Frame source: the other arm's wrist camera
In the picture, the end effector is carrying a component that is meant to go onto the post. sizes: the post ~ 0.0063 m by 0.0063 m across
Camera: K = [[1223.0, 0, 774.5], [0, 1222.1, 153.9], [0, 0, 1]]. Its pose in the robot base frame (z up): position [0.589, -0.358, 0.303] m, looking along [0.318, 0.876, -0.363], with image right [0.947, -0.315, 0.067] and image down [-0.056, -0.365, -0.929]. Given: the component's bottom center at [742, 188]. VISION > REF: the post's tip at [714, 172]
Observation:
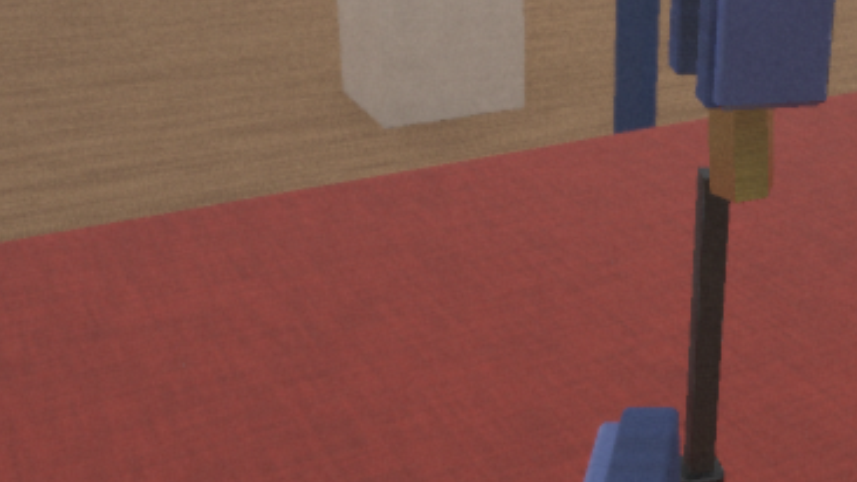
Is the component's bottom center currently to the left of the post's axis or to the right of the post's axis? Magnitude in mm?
Right, 6.3 mm

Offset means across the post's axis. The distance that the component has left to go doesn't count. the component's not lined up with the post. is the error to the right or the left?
to the right
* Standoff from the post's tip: 0.8 mm
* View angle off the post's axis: 68°
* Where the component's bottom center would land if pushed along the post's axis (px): [742, 191]

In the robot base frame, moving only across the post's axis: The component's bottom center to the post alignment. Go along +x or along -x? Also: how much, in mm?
-x, 2.9 mm

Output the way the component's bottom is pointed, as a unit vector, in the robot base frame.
[0.09, 0.04, -1.00]

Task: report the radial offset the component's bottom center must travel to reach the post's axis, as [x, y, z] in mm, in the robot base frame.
[-2.9, 11.7, 0.0]
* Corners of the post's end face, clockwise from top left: [697, 167], [724, 166], [732, 176], [704, 178]
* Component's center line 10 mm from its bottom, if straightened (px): [745, 145]

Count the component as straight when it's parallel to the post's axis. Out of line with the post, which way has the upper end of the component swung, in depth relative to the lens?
Toward the lens

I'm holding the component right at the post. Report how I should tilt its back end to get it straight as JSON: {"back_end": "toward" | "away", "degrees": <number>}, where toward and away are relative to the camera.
{"back_end": "away", "degrees": 4}
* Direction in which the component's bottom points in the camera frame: [0.00, 0.90, 0.43]

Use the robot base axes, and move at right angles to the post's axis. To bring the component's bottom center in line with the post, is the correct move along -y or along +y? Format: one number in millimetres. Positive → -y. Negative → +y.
-11.7
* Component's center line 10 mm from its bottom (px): [741, 146]

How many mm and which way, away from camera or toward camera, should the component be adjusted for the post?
10.2 mm away from the camera.

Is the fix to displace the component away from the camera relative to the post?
Yes
